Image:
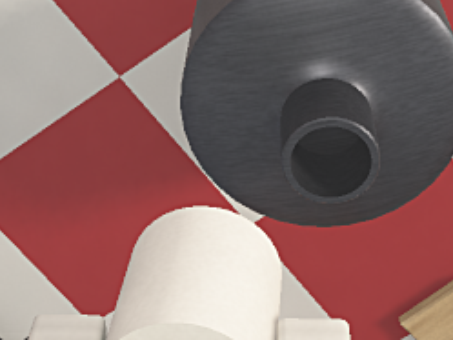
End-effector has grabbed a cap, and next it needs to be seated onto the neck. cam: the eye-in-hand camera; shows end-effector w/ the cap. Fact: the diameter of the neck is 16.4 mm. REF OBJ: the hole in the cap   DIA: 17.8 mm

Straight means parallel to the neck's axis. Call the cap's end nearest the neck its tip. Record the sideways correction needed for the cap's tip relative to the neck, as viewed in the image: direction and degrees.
Left, 4°
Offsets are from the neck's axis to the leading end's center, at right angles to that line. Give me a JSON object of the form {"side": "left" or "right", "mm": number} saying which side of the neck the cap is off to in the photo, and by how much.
{"side": "left", "mm": 19}
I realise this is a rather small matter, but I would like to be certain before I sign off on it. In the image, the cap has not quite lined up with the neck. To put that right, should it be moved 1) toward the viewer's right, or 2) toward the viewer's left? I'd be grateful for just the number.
1
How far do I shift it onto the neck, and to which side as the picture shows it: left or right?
19 mm to the right
